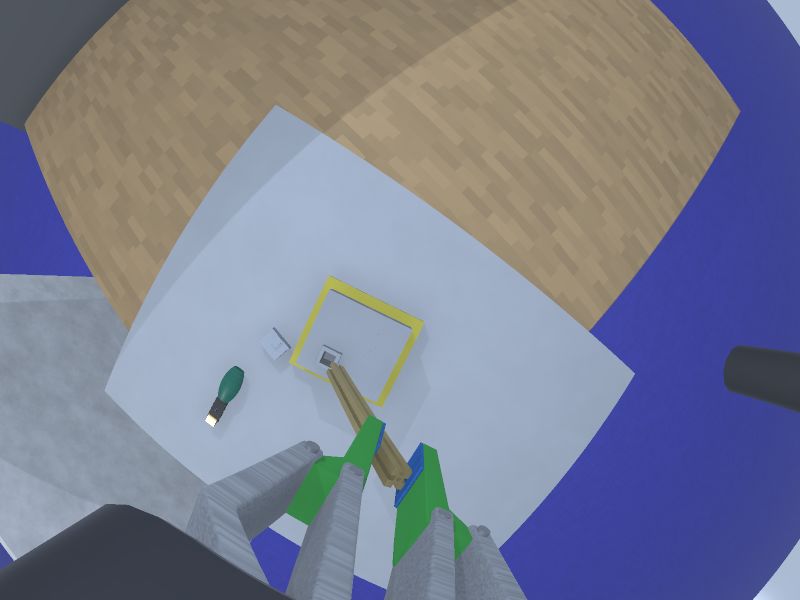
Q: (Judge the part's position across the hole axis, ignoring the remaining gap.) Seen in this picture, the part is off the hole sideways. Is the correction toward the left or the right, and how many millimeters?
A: Toward the left, 8.8 mm
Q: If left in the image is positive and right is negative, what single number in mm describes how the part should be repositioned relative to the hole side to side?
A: +8.8 mm
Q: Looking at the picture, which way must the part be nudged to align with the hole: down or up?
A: Up
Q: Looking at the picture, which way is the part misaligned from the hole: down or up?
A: Down
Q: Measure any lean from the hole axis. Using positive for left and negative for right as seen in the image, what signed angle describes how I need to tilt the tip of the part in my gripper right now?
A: -19°
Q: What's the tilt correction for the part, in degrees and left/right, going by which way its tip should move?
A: 19° right
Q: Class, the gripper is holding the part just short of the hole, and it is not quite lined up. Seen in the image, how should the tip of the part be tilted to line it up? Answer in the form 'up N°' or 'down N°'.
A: down 8°
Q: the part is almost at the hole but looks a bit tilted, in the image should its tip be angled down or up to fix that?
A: its tip should be angled down.
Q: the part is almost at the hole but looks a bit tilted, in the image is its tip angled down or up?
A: its tip is angled up.
